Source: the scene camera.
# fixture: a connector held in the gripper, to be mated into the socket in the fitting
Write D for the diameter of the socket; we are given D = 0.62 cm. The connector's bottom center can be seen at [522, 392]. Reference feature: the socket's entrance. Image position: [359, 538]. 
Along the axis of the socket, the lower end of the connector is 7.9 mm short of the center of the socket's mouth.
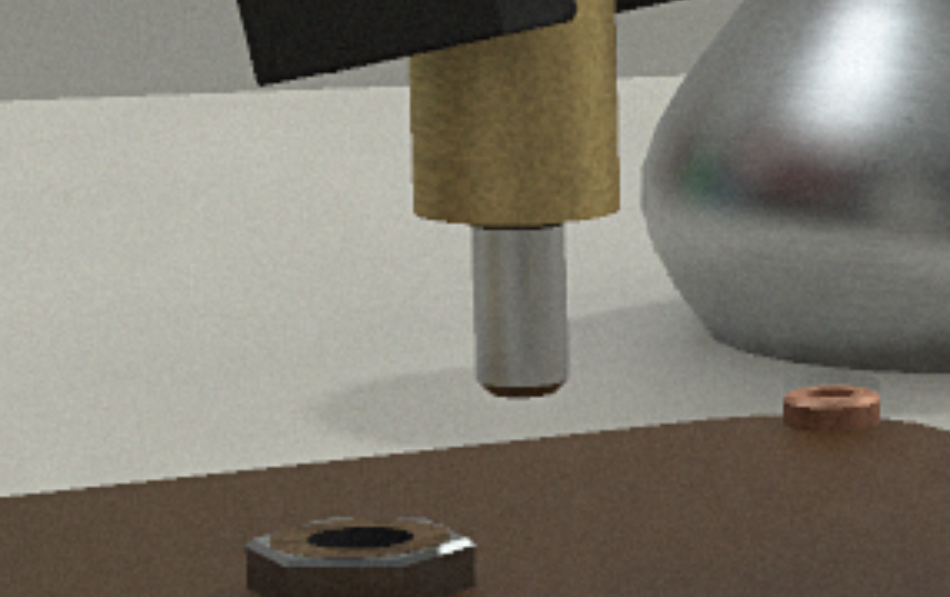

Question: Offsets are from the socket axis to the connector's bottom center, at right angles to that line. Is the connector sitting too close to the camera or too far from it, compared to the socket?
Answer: Too far
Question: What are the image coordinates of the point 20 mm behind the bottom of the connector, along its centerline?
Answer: [513, 58]
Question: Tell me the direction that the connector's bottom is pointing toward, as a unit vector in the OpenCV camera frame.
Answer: [-0.01, 0.98, 0.19]
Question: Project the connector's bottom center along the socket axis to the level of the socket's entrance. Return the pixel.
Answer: [526, 521]
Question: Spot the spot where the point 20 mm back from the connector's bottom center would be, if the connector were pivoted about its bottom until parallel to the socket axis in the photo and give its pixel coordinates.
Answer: [513, 58]
